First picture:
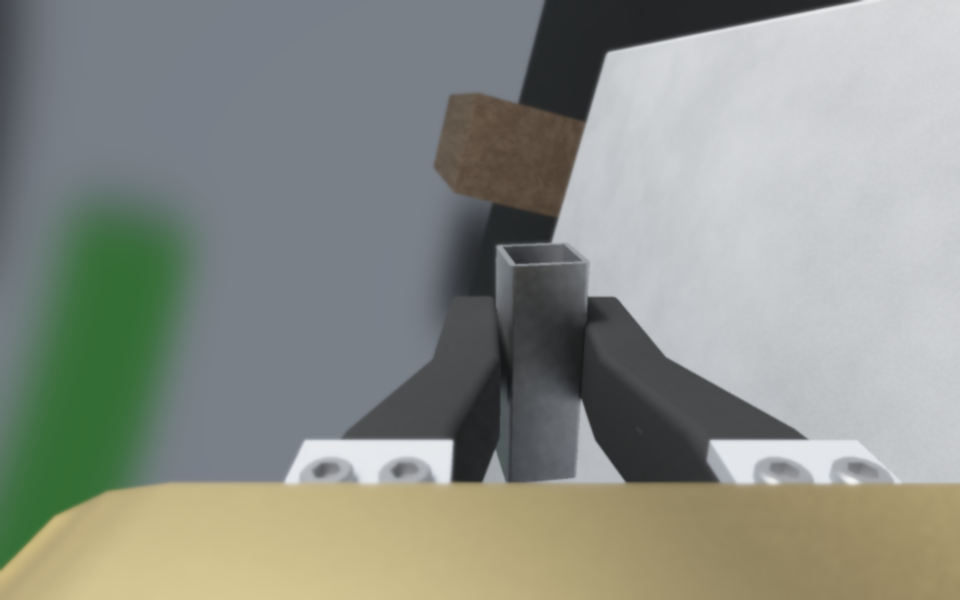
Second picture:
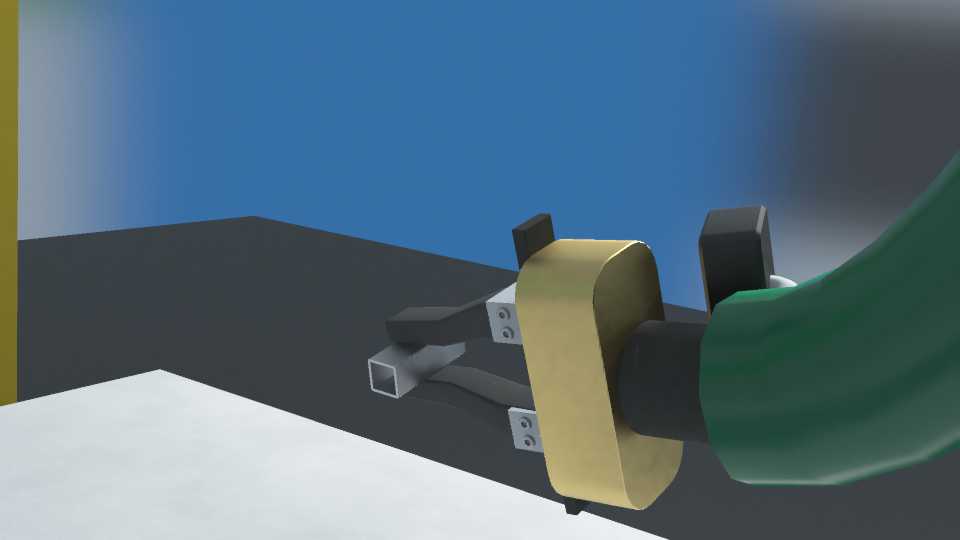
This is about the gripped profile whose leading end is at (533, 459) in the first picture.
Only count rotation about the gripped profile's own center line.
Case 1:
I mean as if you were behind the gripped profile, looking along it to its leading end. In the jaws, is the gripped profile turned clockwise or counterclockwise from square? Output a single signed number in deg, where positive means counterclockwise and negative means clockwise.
9
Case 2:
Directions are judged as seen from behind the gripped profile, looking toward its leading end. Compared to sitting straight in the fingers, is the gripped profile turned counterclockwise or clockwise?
counterclockwise
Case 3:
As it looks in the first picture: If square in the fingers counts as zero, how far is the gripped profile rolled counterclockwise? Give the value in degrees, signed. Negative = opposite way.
9
